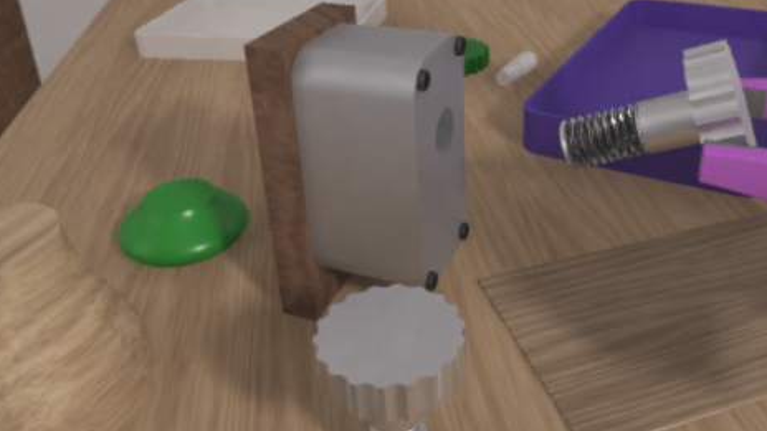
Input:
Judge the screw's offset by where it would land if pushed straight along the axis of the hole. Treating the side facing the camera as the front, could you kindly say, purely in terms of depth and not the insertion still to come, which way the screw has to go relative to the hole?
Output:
Toward the back

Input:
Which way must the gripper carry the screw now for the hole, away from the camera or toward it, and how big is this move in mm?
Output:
Away from the camera, 4 mm.

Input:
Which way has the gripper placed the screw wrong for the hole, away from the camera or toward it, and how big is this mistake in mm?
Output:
Toward the camera, 4 mm.

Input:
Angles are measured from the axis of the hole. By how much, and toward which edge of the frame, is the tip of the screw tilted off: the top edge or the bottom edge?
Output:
20° toward the bottom edge

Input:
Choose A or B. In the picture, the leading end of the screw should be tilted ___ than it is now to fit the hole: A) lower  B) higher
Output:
B

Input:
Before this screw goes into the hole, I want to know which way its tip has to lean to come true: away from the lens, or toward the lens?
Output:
Toward the lens

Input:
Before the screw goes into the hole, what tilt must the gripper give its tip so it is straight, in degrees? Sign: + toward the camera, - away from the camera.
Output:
+7°

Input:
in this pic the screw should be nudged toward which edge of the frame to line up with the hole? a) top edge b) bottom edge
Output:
b

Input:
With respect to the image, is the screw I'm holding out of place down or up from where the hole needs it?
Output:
up
